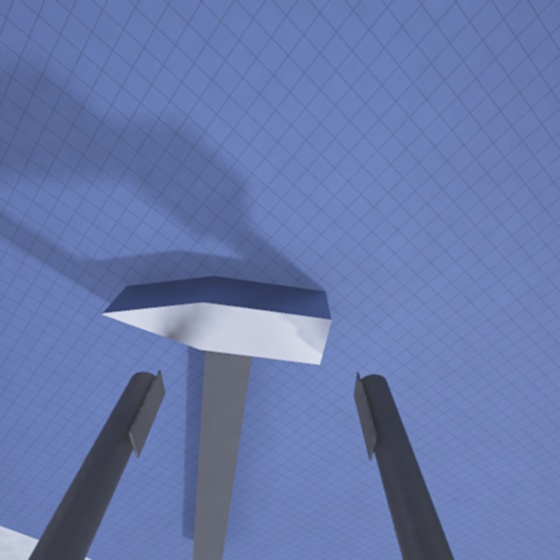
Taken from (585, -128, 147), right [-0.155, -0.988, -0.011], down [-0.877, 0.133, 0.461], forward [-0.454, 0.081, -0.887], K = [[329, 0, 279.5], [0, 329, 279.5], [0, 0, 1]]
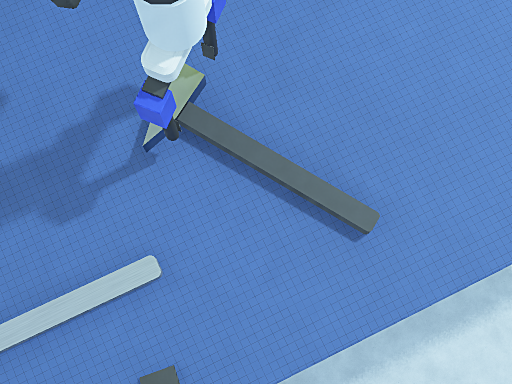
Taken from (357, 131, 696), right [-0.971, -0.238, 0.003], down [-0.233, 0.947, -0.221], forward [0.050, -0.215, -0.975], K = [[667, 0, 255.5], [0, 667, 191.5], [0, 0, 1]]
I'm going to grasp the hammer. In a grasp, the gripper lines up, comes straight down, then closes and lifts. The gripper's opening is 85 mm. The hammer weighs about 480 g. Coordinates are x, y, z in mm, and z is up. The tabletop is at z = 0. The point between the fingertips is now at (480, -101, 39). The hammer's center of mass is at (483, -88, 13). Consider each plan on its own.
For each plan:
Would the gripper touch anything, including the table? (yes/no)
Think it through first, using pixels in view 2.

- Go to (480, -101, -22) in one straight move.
Path of the gripper's tip: (192, 93) to (197, 112)
Height above the table: 39 mm to -22 mm
After 40 mm, a finger hits the table at (205, 70).
Answer: yes

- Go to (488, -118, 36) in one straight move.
Path of the gripper's tip: (192, 93) to (190, 77)
Height above the table: 39 mm to 36 mm
Nothing is in the way.
Answer: no

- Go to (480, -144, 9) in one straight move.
Path of the gripper's tip: (192, 93) to (205, 67)
Height above the table: 39 mm to 9 mm
After 23 mm, a finger hits the hammer at (178, 114).
Answer: yes
